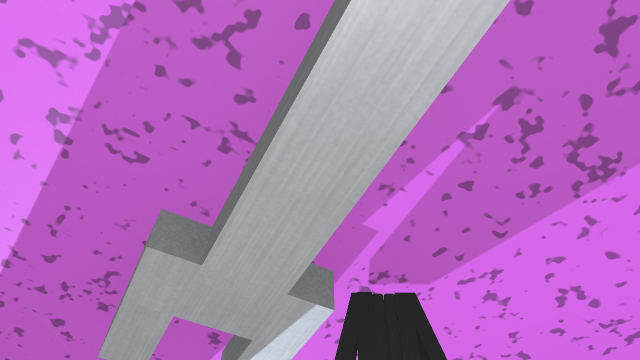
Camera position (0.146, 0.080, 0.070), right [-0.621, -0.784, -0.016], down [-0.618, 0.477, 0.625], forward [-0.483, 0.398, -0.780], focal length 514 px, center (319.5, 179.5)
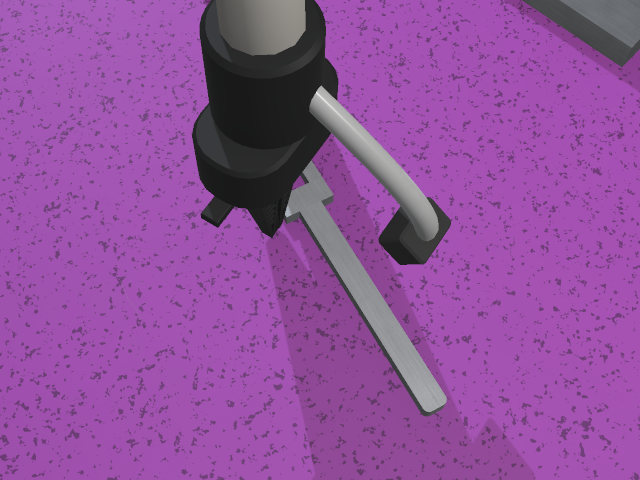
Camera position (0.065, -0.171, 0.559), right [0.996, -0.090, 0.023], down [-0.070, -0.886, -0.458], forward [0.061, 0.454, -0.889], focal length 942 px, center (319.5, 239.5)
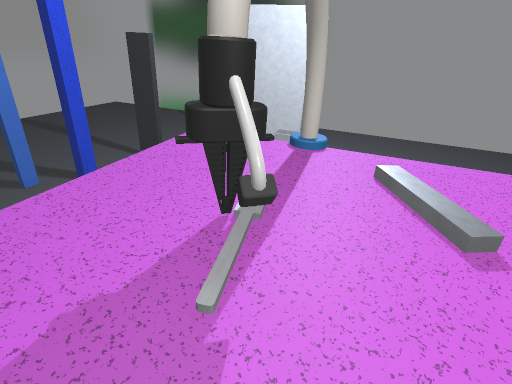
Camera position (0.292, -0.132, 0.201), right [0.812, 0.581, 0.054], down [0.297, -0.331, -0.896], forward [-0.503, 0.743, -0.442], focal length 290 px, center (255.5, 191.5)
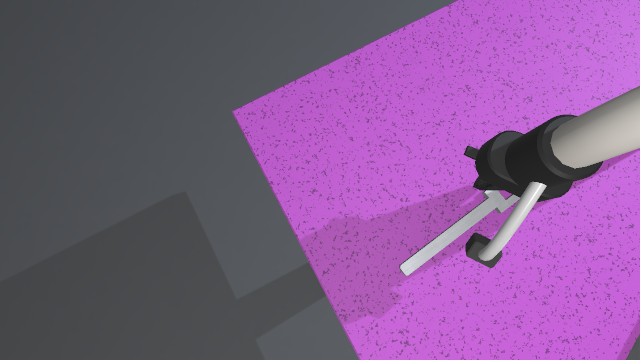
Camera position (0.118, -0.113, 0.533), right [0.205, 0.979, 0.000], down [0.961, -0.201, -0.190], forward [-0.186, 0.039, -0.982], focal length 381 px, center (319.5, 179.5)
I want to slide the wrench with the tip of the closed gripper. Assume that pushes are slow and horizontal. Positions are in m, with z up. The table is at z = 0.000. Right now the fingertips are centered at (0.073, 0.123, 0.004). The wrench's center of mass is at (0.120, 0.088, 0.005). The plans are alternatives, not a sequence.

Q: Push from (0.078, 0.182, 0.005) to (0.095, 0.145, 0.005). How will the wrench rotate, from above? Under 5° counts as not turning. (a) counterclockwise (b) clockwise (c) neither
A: c

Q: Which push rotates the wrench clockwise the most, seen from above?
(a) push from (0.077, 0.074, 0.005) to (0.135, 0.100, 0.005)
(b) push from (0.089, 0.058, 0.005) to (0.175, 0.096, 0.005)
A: (a)

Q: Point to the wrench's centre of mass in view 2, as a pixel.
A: (348, 270)

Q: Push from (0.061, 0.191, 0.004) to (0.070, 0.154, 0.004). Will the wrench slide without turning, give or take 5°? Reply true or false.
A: true

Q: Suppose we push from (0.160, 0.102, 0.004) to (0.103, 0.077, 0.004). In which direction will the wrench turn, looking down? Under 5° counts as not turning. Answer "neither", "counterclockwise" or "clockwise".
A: clockwise

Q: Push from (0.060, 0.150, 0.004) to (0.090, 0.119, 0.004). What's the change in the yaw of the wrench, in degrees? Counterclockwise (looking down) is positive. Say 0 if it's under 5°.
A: 0

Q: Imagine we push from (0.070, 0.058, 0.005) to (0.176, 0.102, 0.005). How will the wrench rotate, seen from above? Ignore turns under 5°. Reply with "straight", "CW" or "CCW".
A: CCW

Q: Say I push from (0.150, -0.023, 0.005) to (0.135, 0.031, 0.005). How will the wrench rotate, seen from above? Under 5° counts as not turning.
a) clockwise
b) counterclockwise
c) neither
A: c

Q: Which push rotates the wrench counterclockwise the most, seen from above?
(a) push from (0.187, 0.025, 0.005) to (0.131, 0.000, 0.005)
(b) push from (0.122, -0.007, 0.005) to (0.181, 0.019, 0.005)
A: (b)

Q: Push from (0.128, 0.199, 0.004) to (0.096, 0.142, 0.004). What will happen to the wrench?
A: It slides, and turns counterclockwise by about 15° (seen from above).

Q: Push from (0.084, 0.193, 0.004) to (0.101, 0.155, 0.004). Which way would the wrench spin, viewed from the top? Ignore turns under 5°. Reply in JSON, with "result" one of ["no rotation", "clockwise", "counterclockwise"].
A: {"result": "no rotation"}

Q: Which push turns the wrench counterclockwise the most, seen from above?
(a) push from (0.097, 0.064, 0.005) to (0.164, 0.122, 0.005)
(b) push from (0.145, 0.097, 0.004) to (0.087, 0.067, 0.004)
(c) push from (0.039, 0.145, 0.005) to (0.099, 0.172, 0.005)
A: (a)

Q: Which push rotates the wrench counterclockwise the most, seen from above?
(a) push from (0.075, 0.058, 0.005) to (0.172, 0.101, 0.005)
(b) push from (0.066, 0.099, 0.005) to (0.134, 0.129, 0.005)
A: (a)

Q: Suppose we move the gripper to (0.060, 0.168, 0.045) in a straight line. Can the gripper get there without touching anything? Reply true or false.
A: true

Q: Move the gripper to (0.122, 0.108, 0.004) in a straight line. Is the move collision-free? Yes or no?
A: No

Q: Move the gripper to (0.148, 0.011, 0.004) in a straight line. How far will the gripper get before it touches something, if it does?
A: About 0.074 m
